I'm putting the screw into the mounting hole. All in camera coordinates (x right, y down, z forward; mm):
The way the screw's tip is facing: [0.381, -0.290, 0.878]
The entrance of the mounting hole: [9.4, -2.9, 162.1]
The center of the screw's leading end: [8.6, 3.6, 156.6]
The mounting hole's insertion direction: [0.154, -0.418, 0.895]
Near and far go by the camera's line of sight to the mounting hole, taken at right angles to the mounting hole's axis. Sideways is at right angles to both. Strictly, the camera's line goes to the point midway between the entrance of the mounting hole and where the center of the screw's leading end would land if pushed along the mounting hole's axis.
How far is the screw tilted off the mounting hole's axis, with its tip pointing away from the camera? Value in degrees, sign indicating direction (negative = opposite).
+3.6
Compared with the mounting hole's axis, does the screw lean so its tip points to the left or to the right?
right
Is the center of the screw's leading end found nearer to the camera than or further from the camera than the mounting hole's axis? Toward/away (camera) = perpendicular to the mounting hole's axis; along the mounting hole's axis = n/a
further
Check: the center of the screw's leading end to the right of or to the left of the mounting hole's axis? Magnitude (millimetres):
1.0 mm right
